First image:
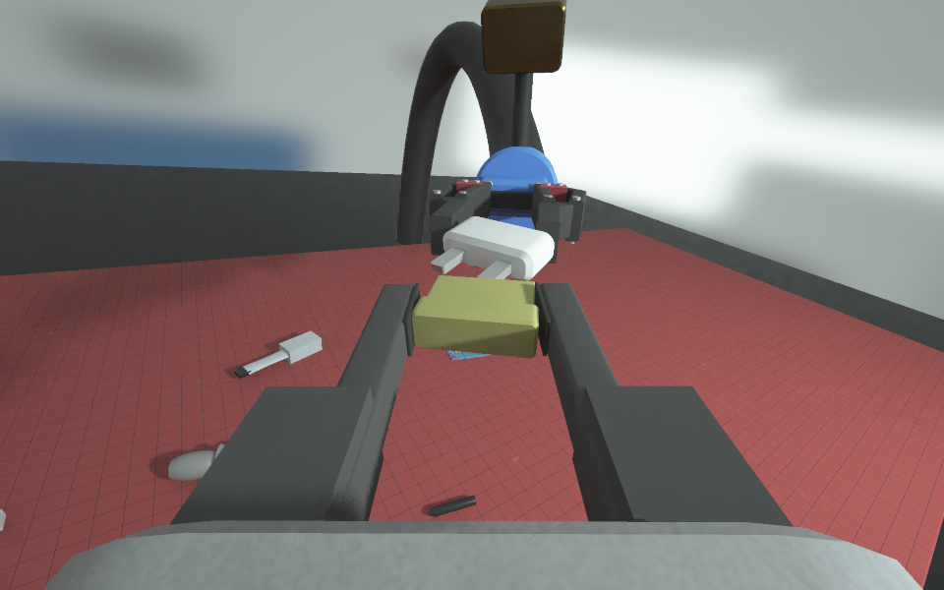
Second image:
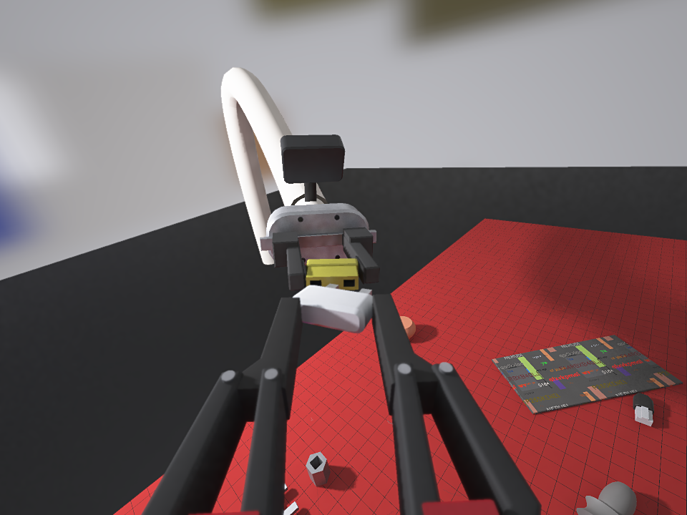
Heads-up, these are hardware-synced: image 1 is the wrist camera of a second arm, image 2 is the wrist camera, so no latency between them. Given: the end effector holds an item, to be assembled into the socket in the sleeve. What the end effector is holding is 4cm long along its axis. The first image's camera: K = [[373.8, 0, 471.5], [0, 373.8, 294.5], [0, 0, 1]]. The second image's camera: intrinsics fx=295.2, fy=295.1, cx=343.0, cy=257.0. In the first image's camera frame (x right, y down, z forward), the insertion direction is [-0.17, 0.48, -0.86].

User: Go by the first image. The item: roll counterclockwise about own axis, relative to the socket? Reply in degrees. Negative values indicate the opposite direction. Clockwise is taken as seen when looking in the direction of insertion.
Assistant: +1

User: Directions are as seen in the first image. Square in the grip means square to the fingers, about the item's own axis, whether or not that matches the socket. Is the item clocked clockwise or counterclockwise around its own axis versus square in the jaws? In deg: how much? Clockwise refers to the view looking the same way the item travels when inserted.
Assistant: Clockwise, 1°

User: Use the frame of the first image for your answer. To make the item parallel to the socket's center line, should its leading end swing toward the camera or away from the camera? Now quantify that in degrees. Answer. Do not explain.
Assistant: Toward, 14°

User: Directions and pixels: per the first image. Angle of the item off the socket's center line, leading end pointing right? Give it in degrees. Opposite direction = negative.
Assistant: -21

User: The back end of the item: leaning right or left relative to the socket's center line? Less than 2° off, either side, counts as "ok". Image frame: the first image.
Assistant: Right

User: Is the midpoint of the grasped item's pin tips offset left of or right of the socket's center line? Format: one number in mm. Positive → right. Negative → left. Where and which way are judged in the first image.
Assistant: -11.0

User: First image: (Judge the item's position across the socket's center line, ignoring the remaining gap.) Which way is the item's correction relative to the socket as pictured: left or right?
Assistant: Right
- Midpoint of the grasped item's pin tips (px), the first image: (459, 276)
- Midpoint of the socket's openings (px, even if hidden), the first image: (485, 291)
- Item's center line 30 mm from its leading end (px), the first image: (499, 244)
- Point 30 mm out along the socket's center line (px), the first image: (495, 257)
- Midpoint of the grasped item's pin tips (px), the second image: (350, 289)
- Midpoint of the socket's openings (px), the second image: (332, 283)
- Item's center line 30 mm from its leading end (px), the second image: (330, 308)
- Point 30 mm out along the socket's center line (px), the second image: (332, 307)
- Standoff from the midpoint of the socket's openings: 9.6 mm
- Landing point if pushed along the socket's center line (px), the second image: (349, 282)
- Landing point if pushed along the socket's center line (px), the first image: (454, 287)

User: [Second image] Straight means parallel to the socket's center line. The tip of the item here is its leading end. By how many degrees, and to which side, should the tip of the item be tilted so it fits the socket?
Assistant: 24° to the left
